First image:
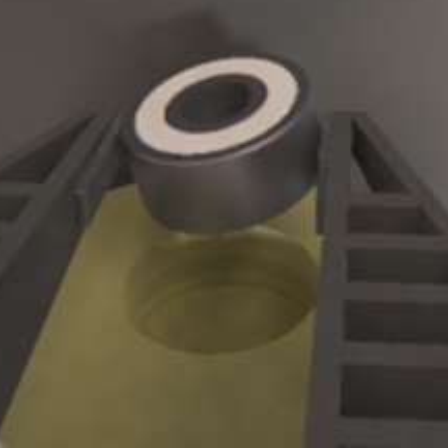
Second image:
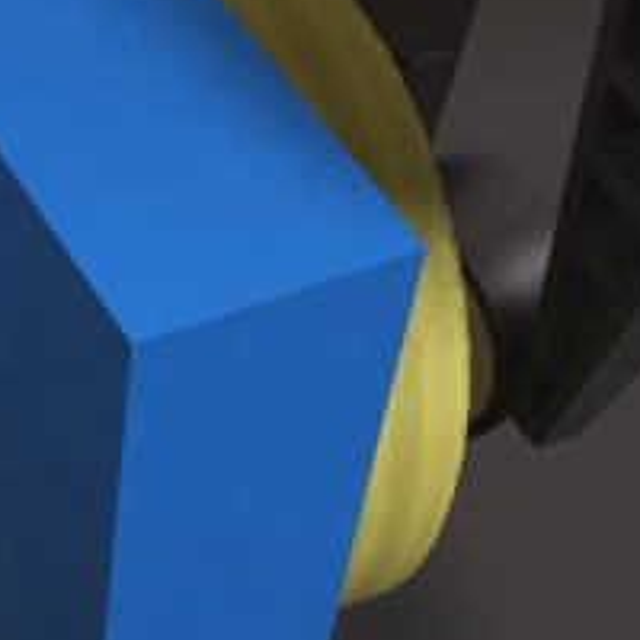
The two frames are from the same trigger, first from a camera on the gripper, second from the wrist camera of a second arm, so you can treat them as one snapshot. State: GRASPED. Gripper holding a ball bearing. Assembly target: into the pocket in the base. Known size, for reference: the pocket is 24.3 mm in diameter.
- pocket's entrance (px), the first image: [222, 282]
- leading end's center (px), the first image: [233, 168]
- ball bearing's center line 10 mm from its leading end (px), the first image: [215, 101]
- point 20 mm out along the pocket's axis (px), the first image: [216, 138]
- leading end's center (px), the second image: [418, 323]
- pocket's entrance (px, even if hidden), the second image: [296, 312]
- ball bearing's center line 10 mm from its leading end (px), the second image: [503, 271]
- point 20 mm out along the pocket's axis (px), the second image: [492, 248]
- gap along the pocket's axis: 12.9 mm
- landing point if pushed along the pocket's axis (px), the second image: [294, 365]
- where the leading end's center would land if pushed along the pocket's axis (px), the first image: [236, 255]
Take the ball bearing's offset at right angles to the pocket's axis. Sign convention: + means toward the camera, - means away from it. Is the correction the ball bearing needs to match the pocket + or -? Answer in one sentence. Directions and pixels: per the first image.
The correction is +.
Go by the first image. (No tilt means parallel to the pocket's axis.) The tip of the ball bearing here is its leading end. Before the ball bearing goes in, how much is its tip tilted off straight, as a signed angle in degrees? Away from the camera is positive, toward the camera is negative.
+5°
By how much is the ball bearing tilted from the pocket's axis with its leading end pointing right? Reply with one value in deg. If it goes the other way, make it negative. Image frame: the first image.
11
